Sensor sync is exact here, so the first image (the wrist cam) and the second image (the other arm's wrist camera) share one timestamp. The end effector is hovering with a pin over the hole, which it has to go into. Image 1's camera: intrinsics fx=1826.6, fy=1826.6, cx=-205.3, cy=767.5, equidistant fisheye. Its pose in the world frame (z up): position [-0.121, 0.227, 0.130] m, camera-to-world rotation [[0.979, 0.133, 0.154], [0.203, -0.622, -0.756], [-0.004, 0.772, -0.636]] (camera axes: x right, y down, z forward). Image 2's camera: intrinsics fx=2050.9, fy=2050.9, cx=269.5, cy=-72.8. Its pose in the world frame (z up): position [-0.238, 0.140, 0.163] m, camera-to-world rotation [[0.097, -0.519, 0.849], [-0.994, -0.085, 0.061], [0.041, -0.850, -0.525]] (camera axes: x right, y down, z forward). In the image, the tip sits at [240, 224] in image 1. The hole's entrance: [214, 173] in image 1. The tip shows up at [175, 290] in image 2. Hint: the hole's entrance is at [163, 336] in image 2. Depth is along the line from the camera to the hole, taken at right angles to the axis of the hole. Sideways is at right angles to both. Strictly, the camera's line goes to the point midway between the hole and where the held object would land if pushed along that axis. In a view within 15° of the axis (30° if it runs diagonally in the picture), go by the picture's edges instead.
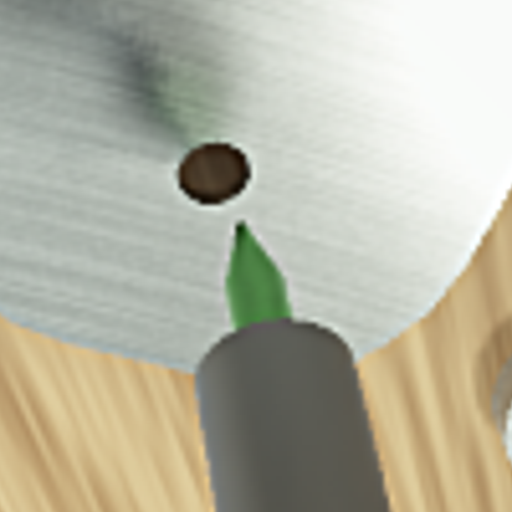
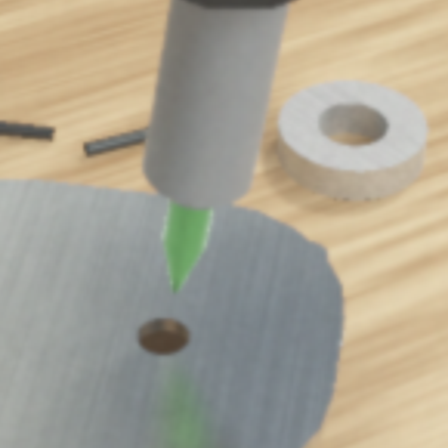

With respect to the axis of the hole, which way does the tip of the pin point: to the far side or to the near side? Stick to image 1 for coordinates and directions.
near side
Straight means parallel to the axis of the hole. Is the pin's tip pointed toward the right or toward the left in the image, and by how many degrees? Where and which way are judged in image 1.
Toward the right, 3°
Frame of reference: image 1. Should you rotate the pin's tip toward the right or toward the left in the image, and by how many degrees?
Toward the left, 3°
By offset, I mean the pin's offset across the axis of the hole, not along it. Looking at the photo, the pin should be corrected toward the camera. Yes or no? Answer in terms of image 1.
Yes
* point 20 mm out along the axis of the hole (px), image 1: [263, 327]
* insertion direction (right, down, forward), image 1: [0.00, -0.77, 0.64]
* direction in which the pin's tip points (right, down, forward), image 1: [0.01, -0.84, 0.53]
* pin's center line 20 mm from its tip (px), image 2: [202, 143]
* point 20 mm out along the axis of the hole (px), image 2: [166, 190]
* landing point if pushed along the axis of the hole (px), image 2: [174, 327]
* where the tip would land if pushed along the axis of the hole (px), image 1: [228, 188]
